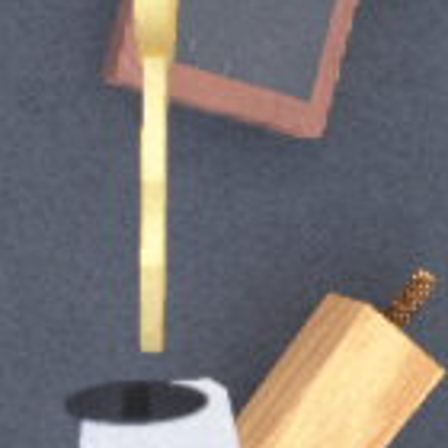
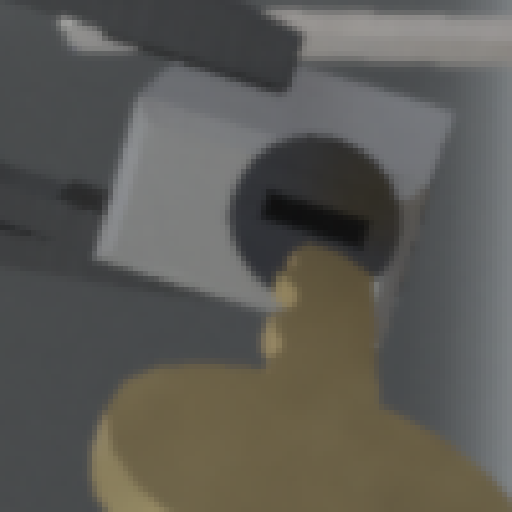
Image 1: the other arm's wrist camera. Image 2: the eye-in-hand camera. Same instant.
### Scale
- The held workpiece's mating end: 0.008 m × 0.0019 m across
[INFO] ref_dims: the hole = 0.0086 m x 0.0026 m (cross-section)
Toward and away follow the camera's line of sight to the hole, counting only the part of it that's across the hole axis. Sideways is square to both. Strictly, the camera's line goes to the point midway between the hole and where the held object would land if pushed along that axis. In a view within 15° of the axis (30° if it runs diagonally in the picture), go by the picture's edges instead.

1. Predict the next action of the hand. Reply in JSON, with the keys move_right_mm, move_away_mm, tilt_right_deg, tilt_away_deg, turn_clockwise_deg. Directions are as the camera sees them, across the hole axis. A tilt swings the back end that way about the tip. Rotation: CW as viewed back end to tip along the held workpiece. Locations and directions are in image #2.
{"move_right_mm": -1.8, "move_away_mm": -1.3, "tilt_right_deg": -8, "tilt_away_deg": -1, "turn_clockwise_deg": -4}
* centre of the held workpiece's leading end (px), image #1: x=151, y=349
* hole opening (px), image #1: x=136, y=401
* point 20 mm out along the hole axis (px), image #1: x=129, y=195
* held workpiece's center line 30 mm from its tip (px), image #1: x=156, y=36
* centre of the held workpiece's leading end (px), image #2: x=320, y=259
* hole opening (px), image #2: x=315, y=219
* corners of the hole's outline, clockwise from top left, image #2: x=267, y=188, x=371, y=220, x=362, y=250, x=259, y=218
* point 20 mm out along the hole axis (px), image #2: x=278, y=290
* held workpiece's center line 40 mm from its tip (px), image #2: x=314, y=492
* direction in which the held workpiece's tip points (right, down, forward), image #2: [-0.02, -0.23, 0.97]
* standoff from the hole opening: 5 mm
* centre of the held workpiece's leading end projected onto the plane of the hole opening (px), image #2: x=328, y=243
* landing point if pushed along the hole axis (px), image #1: x=153, y=396
